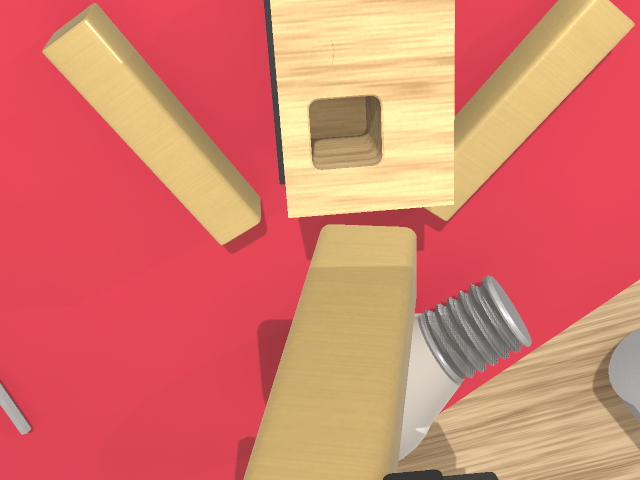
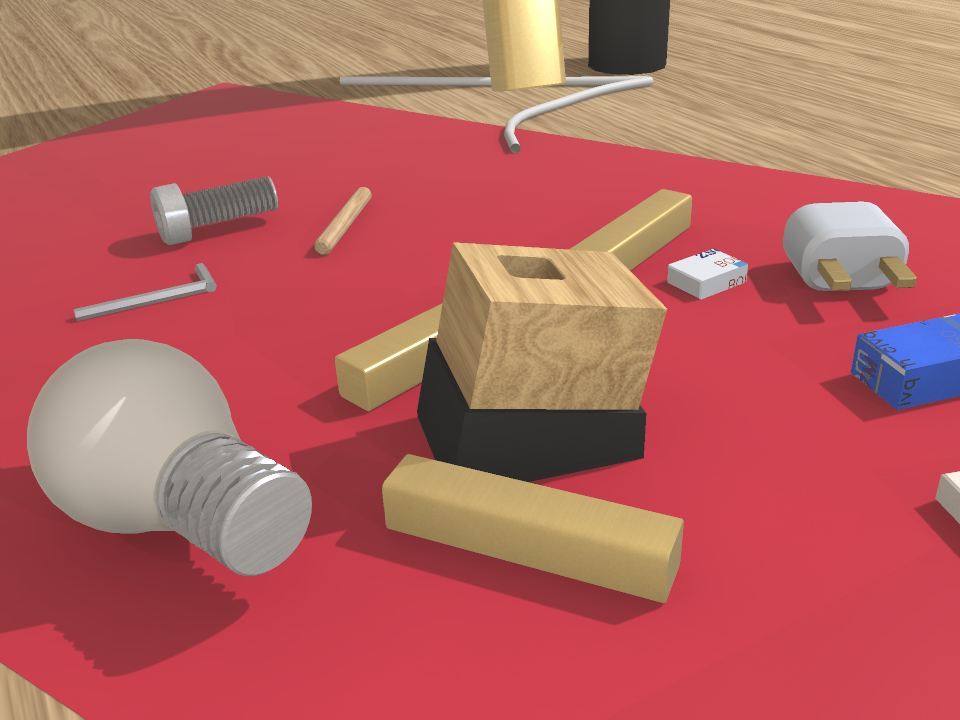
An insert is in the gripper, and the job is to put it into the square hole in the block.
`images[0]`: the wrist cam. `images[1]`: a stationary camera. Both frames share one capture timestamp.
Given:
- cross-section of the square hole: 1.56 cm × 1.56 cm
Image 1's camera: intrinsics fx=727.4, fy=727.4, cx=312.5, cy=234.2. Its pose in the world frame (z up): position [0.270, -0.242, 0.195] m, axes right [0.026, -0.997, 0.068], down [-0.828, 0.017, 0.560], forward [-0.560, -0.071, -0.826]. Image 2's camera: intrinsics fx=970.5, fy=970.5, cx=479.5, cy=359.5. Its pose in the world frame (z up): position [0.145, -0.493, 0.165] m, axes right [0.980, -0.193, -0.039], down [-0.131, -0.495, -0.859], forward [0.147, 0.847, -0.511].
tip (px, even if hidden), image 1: (369, 263)
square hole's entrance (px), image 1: (346, 133)
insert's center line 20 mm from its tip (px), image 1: (352, 348)
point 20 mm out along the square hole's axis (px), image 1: (356, 158)
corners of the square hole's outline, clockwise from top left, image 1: (308, 101), (380, 95), (382, 165), (312, 171)
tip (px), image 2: (528, 87)
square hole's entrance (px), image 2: (530, 266)
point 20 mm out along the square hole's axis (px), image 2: (545, 195)
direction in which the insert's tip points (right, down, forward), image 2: [0.11, 0.95, 0.29]
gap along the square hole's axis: 46.8 mm
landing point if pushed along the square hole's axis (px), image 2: (494, 262)
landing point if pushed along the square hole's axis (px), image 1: (342, 178)

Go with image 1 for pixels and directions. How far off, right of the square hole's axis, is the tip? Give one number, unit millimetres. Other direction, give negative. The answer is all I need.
-4.0

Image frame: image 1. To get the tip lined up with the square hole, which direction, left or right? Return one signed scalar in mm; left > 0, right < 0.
-4.0

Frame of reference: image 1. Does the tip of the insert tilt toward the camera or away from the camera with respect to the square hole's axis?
toward

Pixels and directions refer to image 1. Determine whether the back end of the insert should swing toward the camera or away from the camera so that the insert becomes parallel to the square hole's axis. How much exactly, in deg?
8° toward

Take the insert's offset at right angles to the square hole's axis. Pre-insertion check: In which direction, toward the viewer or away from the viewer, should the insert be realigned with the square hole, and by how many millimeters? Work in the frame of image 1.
Toward the viewer, 9.2 mm

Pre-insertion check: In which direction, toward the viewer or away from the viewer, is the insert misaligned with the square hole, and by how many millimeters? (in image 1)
Away from the viewer, 9.2 mm

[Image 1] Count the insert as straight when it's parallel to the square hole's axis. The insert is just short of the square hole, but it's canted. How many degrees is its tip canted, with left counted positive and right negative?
-18°

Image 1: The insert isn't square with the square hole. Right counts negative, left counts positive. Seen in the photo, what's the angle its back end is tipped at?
18°
